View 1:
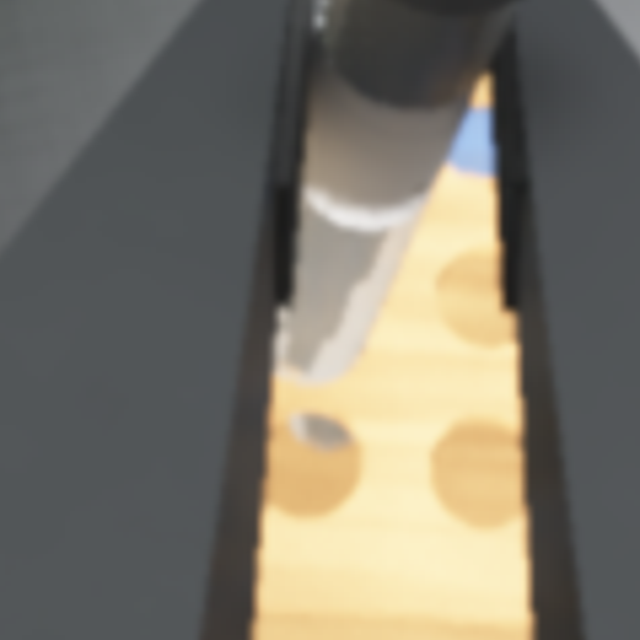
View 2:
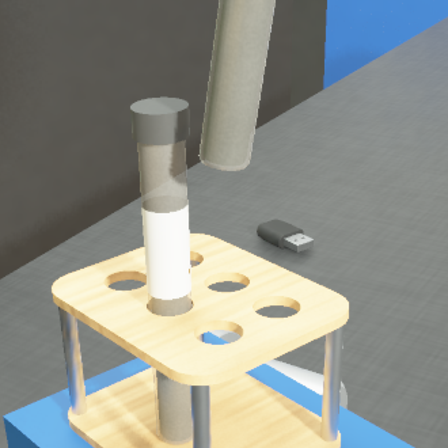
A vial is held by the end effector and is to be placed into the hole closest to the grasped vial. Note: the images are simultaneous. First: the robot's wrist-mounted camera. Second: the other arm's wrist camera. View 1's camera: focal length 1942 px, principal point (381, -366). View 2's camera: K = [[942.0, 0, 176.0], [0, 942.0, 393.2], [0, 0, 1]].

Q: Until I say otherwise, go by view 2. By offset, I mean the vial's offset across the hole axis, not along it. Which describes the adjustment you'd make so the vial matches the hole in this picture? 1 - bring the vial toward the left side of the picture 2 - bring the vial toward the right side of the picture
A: 1
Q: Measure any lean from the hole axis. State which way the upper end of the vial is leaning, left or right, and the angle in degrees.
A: Right, 9.0 degrees
